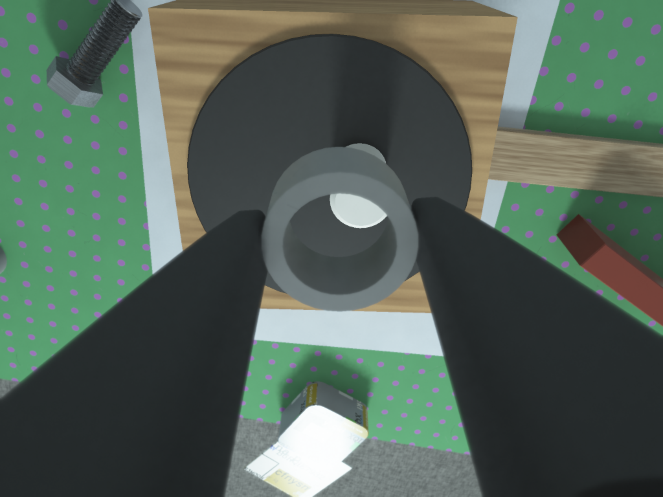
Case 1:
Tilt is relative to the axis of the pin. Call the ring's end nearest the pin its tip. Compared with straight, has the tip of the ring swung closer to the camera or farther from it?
farther

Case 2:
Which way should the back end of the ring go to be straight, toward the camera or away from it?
Away from the camera, by 2°.

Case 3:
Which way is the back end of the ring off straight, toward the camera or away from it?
Toward the camera, by 2°.

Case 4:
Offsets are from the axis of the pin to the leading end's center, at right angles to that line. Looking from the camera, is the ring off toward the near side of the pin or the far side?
Near side

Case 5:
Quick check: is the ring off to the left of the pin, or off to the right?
It's off to the left.

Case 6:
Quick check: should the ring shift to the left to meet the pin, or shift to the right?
It should shift to the right.
